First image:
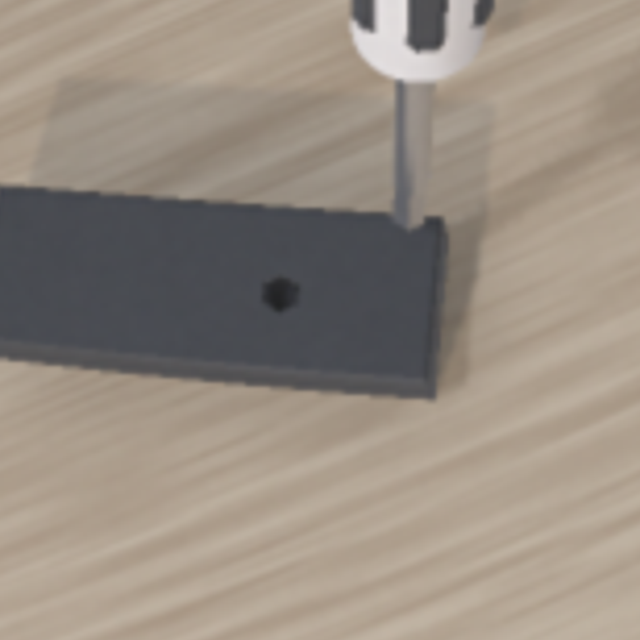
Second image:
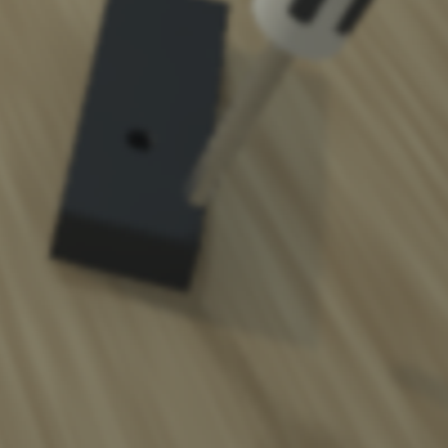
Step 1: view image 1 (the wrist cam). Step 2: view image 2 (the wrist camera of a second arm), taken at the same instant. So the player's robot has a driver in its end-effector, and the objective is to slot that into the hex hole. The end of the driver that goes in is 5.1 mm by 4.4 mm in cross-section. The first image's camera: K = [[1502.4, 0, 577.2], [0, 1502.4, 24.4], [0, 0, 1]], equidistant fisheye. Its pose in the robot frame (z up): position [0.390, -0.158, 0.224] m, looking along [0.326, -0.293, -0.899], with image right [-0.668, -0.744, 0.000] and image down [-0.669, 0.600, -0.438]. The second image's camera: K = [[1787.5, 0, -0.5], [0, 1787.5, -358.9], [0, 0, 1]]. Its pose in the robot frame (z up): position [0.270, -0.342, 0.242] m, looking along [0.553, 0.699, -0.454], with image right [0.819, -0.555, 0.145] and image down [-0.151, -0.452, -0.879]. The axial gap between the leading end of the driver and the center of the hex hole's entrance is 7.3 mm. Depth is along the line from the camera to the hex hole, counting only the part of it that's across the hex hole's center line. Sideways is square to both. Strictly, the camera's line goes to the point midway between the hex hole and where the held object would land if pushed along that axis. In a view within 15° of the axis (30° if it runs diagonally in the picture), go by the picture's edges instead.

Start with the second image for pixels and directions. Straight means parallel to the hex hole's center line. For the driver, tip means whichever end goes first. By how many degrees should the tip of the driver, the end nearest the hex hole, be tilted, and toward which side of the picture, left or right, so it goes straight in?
10.8° to the right
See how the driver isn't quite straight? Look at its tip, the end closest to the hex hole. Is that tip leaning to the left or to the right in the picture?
Left
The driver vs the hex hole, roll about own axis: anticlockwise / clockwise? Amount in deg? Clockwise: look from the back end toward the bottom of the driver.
Unclear from this view: somewhere between 17.0° clockwise and 12.0° anticlockwise. I'd look again from closer, or from another side.
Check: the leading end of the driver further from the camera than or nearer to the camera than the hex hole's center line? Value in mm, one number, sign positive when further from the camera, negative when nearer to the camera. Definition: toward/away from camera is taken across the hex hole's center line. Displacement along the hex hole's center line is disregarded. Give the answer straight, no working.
-18
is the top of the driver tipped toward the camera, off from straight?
yes
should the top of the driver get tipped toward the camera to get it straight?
no
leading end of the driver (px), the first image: [408, 215]
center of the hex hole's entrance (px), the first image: [281, 292]
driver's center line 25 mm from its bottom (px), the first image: [413, 123]
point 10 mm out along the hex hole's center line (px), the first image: [268, 273]
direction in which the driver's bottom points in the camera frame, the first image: [-0.12, 0.59, 0.80]
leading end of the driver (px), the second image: [195, 195]
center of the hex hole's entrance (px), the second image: [140, 139]
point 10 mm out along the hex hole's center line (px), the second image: [149, 98]
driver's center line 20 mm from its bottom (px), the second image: [237, 124]
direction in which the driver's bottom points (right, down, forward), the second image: [-0.30, 0.78, 0.56]
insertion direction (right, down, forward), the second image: [-0.14, 0.88, 0.45]
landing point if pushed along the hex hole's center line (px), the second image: [187, 225]
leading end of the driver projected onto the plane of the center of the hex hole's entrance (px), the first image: [414, 231]
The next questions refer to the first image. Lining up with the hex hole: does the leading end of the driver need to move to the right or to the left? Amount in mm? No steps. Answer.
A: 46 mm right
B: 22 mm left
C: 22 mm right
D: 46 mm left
B
